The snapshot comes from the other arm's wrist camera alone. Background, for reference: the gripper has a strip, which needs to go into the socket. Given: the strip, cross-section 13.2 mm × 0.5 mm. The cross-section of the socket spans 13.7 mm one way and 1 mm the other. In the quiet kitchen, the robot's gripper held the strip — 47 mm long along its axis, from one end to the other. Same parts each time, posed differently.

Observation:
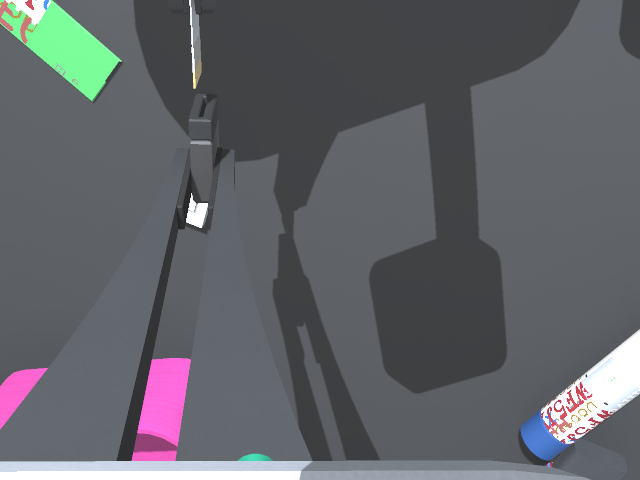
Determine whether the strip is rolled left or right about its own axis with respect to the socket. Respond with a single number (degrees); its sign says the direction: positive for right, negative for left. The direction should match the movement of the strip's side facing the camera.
-1

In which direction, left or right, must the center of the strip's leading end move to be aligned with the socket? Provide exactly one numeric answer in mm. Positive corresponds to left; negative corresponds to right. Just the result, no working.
-1.2

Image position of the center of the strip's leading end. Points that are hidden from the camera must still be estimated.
(197, 79)

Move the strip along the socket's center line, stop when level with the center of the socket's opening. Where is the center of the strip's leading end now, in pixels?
(198, 102)

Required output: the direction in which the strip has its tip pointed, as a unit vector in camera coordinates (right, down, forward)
[-0.05, 0.85, 0.52]

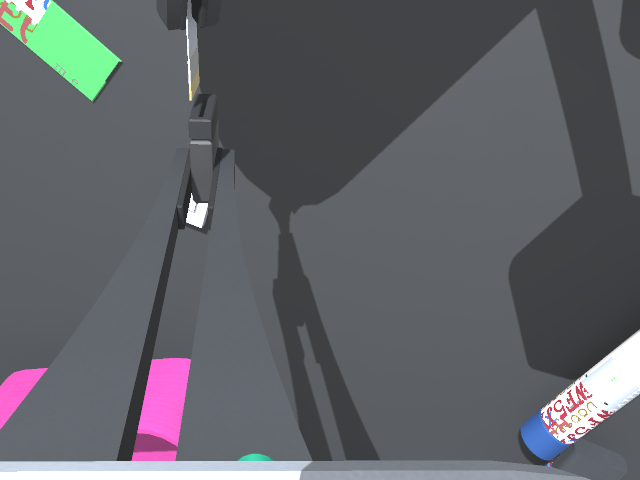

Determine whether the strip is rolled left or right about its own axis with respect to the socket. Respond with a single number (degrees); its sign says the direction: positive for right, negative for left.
-3

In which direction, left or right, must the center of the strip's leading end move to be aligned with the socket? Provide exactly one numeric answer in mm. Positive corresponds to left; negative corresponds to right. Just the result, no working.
-2.1

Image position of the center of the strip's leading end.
(194, 91)

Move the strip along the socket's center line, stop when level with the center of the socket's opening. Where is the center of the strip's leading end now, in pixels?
(195, 99)

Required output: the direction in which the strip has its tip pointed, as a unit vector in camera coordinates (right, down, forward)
[-0.05, 0.84, 0.53]

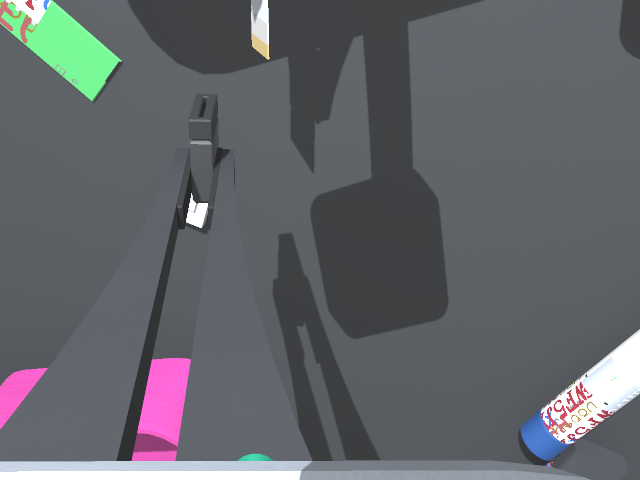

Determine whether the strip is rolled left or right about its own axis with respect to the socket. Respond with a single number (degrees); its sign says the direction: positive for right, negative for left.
+22

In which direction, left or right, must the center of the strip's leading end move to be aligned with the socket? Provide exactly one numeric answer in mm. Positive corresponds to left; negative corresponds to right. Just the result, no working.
+15.6

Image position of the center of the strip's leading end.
(260, 52)

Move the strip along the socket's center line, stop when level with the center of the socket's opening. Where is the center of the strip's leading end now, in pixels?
(260, 70)

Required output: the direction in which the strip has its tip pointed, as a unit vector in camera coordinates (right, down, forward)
[-0.03, 0.84, 0.54]

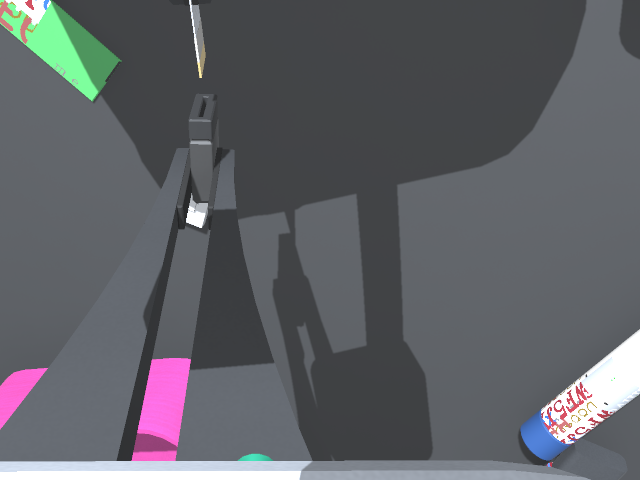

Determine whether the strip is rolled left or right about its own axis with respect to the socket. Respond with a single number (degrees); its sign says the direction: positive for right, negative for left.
+1

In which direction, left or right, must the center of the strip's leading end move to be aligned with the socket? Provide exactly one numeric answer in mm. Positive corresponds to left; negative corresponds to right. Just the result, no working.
+0.2

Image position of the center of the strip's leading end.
(202, 66)

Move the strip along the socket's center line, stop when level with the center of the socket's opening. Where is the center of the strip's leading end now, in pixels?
(204, 99)

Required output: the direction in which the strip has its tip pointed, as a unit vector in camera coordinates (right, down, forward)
[0.02, 0.77, 0.63]

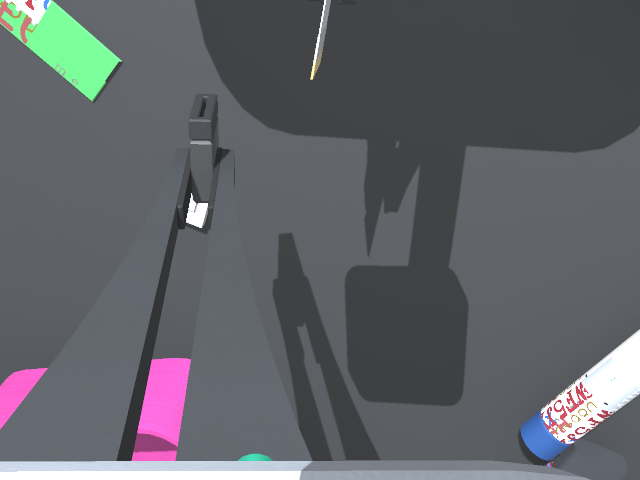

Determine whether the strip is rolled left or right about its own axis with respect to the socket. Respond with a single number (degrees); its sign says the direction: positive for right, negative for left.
-10

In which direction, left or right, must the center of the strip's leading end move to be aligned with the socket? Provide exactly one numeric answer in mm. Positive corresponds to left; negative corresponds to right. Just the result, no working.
+27.8

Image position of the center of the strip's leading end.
(315, 71)

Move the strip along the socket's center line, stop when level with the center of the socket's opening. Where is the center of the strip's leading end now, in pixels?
(313, 117)

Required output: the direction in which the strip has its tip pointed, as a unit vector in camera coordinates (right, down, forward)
[-0.17, 0.83, 0.53]

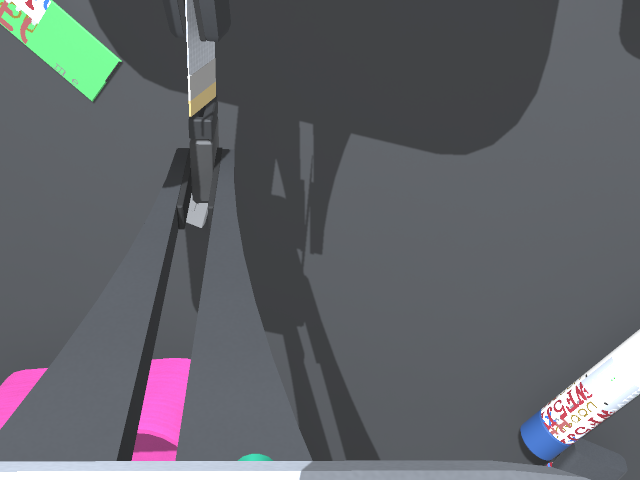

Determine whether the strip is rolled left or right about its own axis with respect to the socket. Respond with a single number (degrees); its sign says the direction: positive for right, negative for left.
-21

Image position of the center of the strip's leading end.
(203, 106)

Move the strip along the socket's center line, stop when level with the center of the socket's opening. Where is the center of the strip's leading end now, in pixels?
(203, 119)

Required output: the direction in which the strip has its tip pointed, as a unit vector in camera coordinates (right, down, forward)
[-0.08, 0.81, 0.58]
